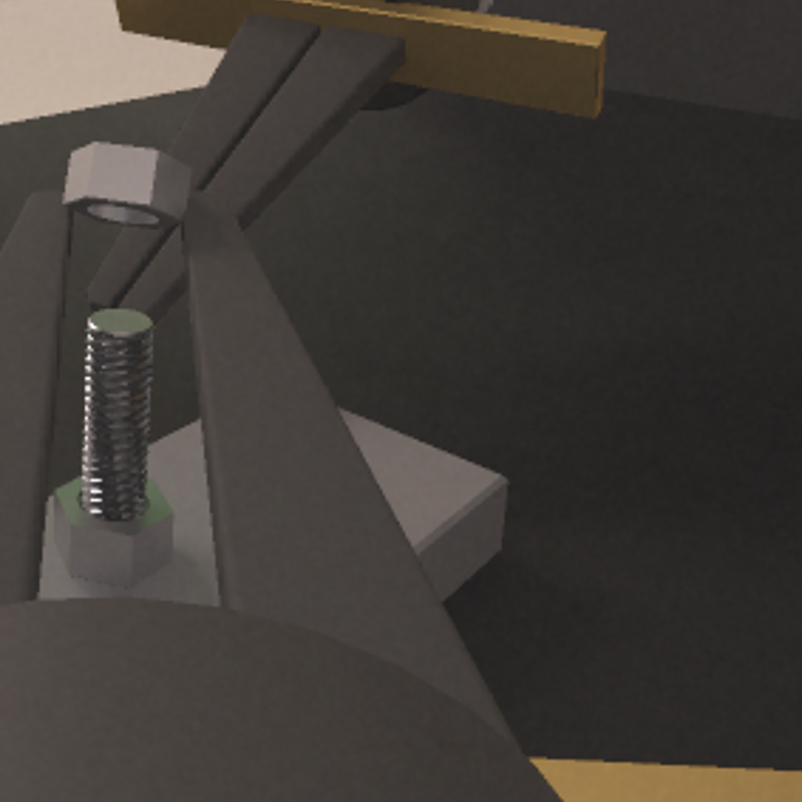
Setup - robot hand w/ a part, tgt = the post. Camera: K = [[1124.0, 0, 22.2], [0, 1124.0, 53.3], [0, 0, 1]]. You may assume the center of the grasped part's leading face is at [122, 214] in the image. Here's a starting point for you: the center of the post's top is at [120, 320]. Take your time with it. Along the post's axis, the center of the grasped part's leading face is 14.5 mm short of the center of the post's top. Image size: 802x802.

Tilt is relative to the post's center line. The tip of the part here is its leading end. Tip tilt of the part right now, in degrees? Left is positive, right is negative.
+6°
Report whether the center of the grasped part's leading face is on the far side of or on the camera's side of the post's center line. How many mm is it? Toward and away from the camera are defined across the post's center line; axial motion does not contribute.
5.4 mm to the far side
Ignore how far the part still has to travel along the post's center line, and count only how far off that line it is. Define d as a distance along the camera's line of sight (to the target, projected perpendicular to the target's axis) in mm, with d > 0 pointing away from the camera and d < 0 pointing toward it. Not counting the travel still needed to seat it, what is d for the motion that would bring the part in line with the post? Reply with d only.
-5.4
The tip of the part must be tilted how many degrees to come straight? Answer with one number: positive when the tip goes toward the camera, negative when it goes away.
-30°
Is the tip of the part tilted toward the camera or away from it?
toward
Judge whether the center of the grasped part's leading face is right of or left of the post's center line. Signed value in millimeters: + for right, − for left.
-0.4
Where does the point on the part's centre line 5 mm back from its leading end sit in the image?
[127, 182]
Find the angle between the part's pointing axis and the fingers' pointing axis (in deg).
127
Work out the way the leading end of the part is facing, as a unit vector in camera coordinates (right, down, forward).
[-0.18, 0.93, -0.32]
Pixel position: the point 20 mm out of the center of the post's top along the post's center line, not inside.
[126, 189]
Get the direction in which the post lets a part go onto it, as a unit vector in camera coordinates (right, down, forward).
[-0.02, 0.98, 0.17]
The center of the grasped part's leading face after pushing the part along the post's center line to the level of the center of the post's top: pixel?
[118, 306]
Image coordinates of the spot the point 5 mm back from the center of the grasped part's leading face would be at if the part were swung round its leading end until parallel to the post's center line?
[123, 182]
